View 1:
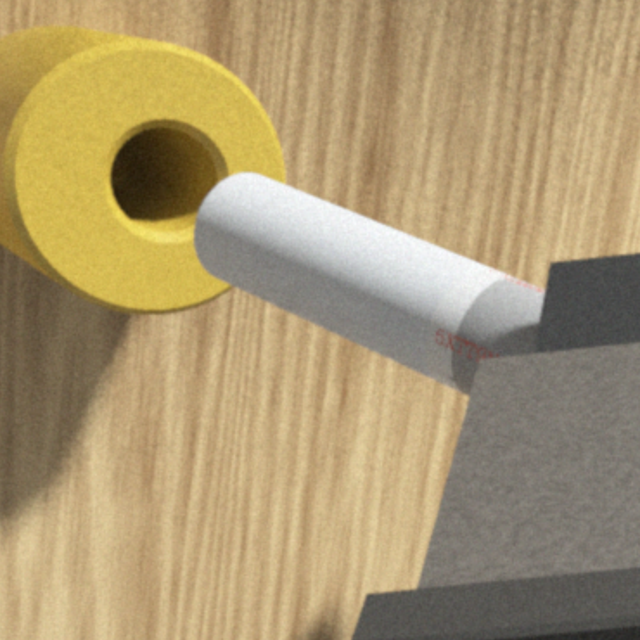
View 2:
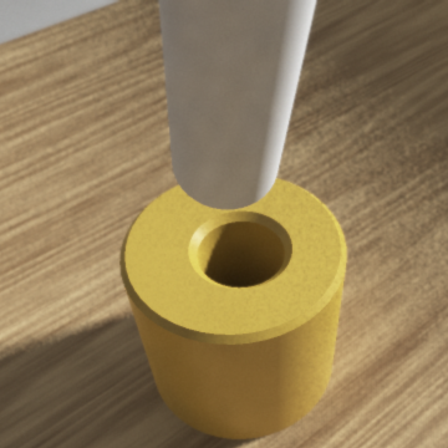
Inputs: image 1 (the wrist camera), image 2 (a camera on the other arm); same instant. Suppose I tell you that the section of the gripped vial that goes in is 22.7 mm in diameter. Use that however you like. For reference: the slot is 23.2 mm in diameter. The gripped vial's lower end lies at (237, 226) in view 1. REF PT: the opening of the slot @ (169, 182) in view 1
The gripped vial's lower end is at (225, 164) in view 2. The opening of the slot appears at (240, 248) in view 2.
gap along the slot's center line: 0.032 m
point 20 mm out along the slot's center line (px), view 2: (236, 192)
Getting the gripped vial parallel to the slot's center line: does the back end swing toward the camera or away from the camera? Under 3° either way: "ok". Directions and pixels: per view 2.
away
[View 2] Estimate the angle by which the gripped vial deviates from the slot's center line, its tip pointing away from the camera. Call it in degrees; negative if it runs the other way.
+18
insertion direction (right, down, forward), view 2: [-0.03, 0.60, 0.80]
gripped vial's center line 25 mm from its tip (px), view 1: (326, 265)
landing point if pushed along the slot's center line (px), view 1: (176, 200)
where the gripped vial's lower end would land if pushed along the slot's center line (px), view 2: (233, 259)
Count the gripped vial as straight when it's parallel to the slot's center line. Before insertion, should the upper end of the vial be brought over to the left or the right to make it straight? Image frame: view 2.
left
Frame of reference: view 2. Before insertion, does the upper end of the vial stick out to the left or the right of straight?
right
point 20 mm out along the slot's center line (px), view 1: (205, 196)
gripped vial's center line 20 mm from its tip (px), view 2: (229, 108)
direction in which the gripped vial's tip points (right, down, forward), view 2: [-0.15, 0.32, 0.93]
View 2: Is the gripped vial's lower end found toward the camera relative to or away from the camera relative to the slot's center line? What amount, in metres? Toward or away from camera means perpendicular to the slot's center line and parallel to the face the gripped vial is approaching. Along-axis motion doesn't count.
toward, 0.004 m
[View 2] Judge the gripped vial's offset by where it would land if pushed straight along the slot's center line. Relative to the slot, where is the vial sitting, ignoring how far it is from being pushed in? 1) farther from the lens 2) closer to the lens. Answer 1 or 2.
2
